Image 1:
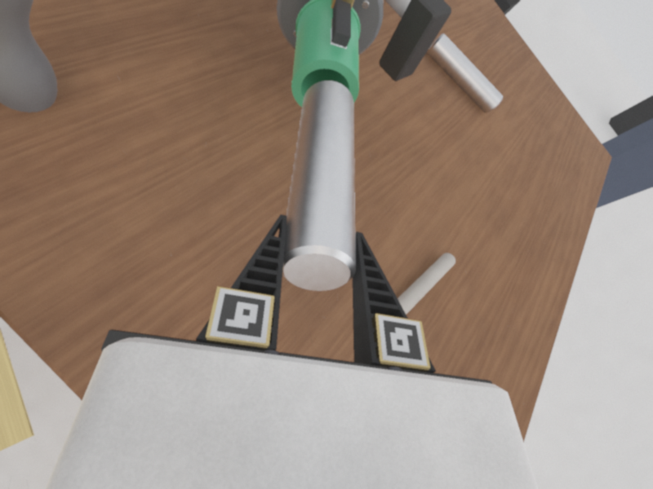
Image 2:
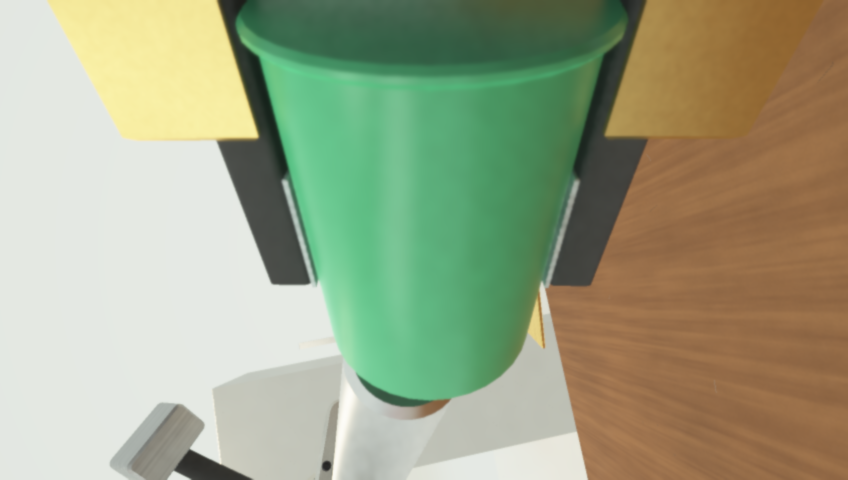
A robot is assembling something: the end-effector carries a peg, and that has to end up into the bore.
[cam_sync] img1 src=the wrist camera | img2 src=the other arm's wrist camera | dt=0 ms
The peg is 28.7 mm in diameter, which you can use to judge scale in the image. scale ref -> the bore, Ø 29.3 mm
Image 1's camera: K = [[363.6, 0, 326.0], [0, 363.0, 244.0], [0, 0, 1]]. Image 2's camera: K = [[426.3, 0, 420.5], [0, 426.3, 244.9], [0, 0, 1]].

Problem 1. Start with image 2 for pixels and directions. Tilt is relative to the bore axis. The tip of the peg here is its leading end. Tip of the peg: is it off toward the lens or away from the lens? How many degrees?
Toward the lens, 5°
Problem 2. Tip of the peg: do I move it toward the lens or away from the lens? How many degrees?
Away from the lens, 5°
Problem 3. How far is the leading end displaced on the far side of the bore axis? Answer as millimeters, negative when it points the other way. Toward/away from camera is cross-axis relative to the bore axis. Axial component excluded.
-0.3
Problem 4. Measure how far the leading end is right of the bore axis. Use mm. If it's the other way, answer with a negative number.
-5.8
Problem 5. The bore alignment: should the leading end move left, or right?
Right
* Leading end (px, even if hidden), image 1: (328, 103)
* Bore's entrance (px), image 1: (325, 90)
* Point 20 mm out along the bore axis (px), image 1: (324, 114)
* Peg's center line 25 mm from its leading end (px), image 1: (326, 129)
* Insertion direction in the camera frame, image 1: [0.03, -0.89, 0.45]
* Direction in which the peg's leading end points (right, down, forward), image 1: [0.04, -0.78, 0.62]
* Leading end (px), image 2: (405, 355)
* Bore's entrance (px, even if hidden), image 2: (429, 308)
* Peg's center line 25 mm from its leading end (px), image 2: (391, 397)
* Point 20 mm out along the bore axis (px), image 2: (429, 359)
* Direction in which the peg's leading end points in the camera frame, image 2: [0.17, -0.66, -0.73]
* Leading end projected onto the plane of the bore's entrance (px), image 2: (402, 310)
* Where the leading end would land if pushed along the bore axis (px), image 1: (329, 82)
